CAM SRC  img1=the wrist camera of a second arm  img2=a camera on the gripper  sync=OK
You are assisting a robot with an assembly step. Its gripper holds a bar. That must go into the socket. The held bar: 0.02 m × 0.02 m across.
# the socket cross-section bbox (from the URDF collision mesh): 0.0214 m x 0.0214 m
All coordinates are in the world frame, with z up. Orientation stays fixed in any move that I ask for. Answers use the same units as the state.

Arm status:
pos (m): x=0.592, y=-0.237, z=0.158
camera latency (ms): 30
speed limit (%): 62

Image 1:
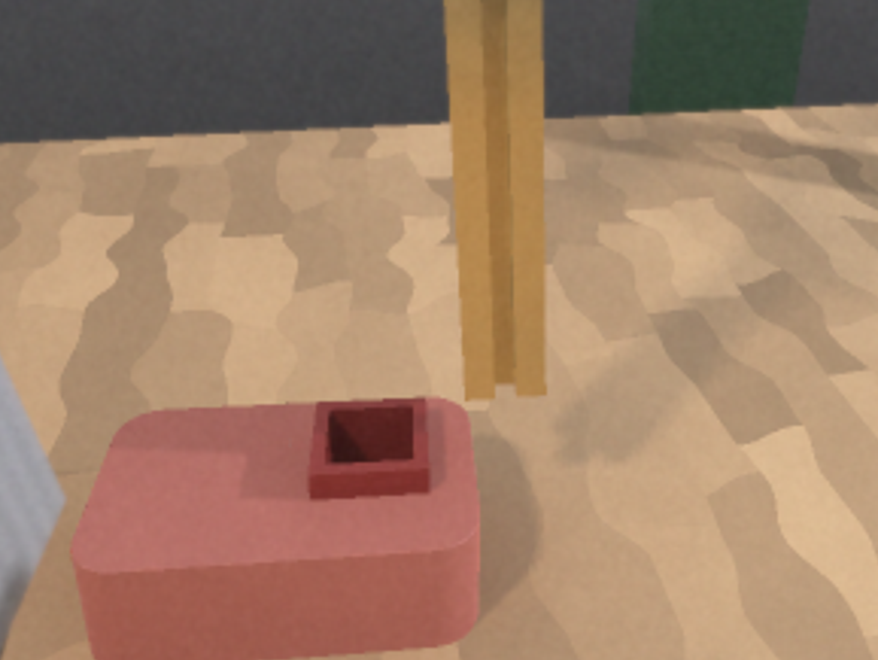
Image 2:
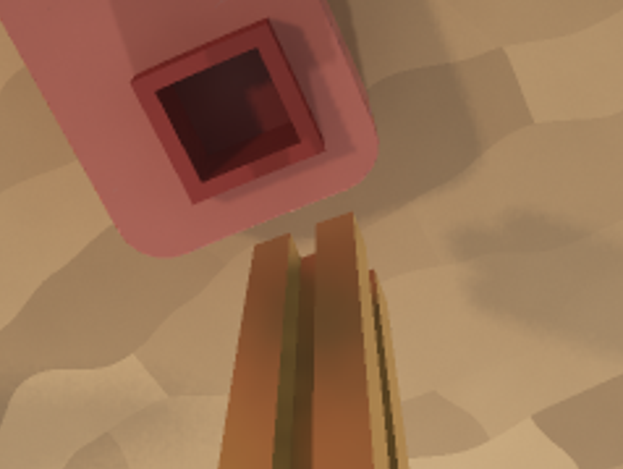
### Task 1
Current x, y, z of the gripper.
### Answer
x=0.592, y=-0.237, z=0.158
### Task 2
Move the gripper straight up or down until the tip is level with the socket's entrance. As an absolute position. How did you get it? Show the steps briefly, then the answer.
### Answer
Now at x=0.592, y=-0.237, z=0.158
Move by x=0.000, y=0.000, z=-0.013
x: 0.592 + 0.000 = 0.592
y: -0.237 + 0.000 = -0.237
z: 0.158 - 0.013 = 0.145
Answer: x=0.592, y=-0.237, z=0.145
